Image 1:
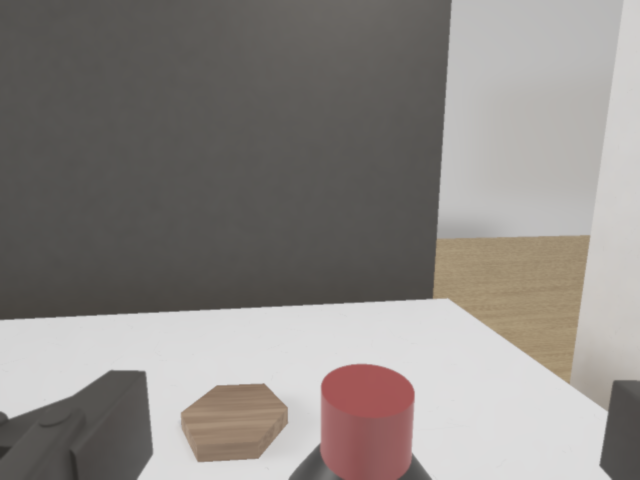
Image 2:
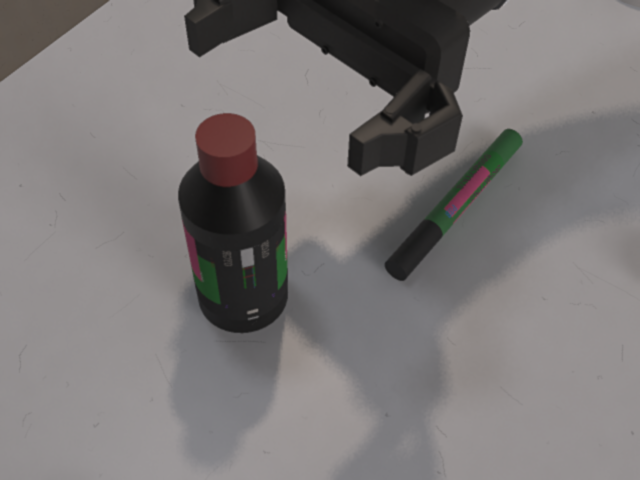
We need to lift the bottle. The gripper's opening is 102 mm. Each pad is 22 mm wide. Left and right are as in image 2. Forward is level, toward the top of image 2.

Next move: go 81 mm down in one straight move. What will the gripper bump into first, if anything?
Nothing
